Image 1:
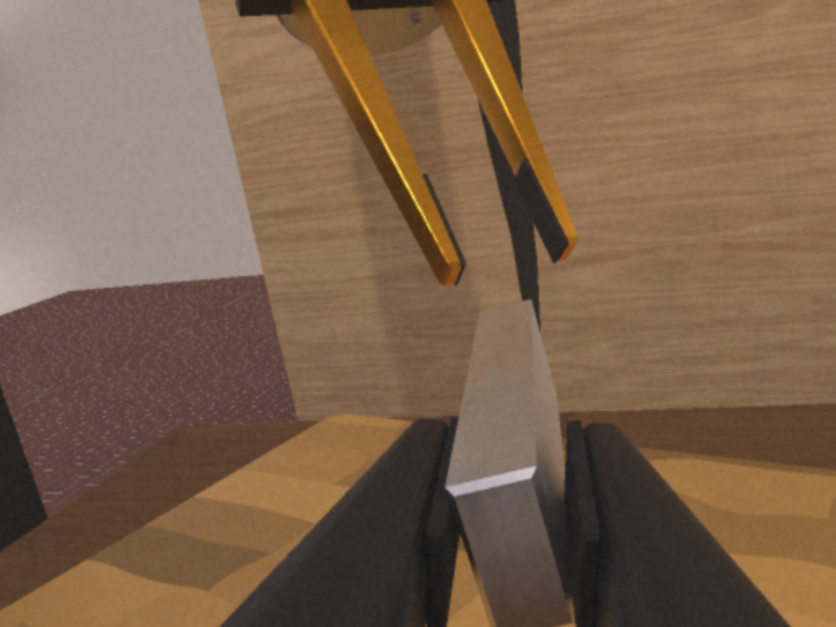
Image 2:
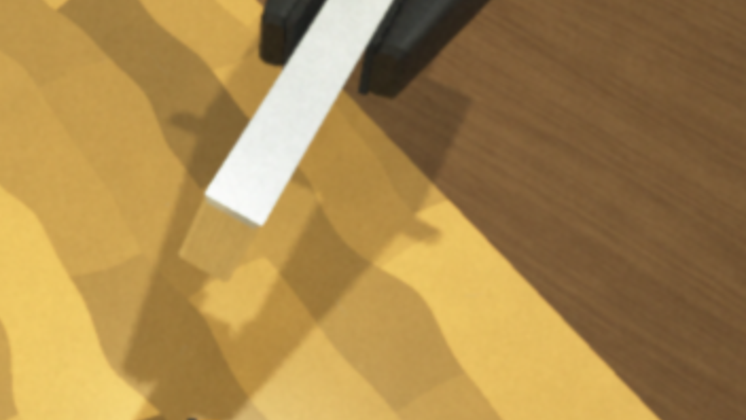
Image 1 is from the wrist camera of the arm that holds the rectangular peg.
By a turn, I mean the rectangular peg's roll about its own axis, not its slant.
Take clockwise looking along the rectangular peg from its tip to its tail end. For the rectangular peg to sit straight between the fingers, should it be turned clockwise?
no

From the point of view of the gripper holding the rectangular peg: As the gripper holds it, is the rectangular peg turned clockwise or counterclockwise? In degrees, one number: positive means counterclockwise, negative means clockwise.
16

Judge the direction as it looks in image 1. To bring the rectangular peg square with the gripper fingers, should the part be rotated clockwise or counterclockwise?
clockwise
